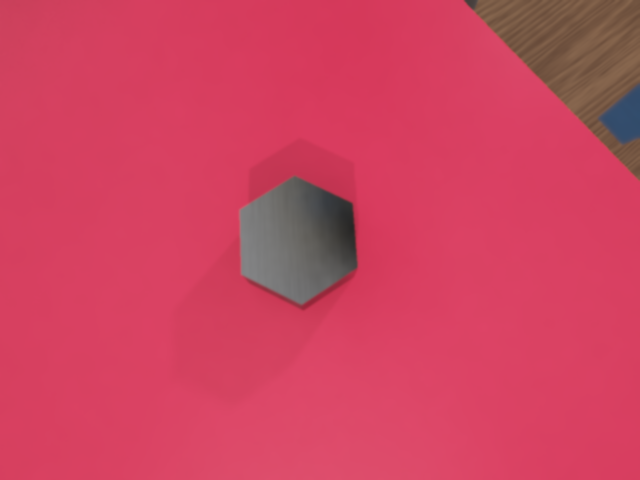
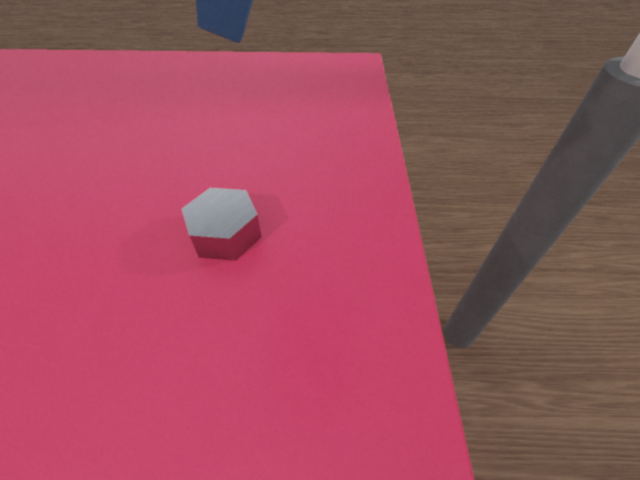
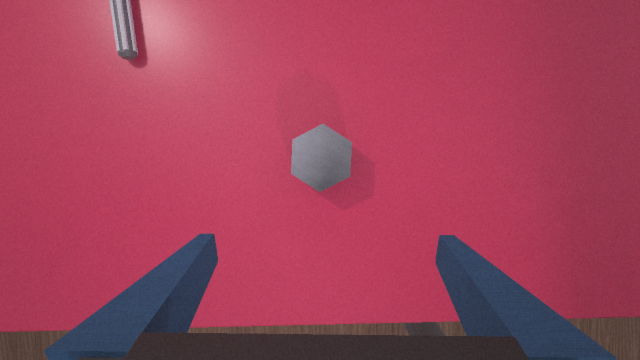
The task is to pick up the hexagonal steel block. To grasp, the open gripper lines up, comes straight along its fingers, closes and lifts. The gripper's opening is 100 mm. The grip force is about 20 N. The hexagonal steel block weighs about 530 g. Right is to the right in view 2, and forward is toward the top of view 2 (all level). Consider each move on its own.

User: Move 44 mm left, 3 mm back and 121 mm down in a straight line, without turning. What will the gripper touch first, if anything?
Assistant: Nothing

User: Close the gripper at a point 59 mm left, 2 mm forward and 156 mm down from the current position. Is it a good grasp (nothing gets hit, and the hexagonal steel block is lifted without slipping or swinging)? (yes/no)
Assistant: yes

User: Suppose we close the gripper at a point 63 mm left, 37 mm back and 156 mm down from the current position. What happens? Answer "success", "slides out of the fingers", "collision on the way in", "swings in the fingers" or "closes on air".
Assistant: collision on the way in

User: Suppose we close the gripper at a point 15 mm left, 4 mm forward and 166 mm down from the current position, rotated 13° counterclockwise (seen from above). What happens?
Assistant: It slips out as the fingers close.

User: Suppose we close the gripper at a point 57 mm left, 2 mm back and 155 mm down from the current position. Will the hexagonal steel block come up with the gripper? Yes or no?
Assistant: Yes

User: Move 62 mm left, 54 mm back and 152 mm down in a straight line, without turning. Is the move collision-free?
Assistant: No

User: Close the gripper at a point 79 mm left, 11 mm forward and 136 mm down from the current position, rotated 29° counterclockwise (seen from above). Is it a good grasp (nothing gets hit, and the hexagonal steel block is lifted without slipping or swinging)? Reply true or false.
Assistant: false

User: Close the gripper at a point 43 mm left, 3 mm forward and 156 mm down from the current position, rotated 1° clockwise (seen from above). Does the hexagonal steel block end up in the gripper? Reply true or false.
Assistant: true

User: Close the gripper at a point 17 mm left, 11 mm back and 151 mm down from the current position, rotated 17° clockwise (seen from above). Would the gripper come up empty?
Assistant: Yes

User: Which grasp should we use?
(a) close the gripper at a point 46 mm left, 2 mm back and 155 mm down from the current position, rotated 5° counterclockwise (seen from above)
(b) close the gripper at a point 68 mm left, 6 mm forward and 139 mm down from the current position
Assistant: (a)

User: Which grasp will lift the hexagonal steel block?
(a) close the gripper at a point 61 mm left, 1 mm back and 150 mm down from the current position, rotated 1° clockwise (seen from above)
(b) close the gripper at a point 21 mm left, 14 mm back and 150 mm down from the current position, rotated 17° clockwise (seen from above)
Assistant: (a)

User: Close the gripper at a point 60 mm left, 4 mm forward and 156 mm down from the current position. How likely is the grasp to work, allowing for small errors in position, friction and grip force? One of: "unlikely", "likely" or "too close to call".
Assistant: likely

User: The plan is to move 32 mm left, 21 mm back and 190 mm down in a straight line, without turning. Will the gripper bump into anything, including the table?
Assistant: Yes.
